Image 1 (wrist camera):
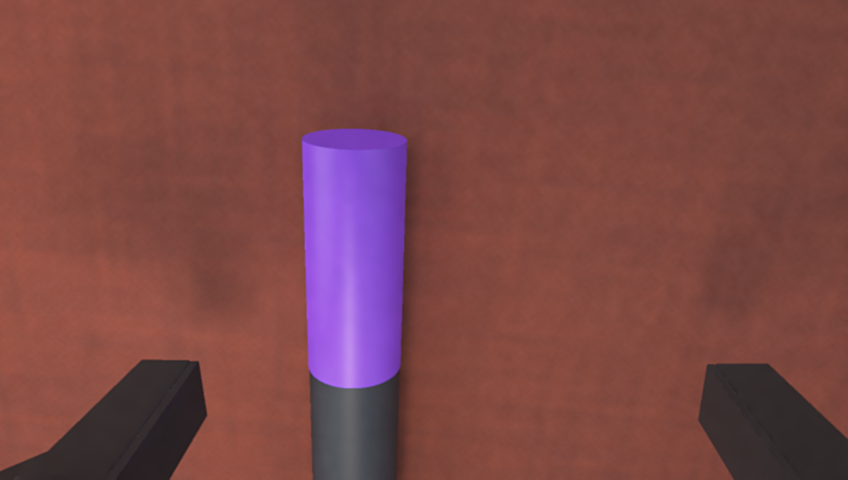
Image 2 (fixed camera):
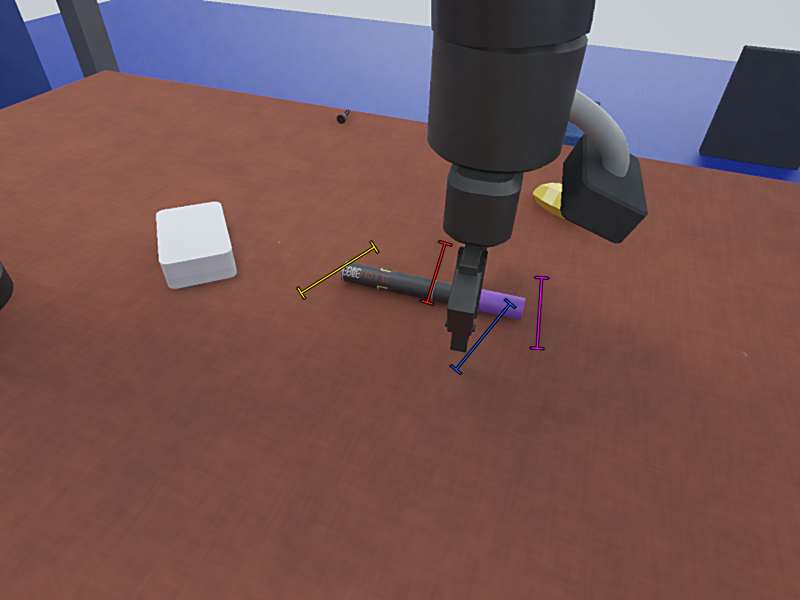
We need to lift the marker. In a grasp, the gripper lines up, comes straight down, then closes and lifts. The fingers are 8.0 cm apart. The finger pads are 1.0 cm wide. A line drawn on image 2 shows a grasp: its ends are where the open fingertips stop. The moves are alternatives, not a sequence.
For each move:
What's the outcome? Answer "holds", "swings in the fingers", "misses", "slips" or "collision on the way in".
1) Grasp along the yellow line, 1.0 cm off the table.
slips
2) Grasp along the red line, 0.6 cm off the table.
holds
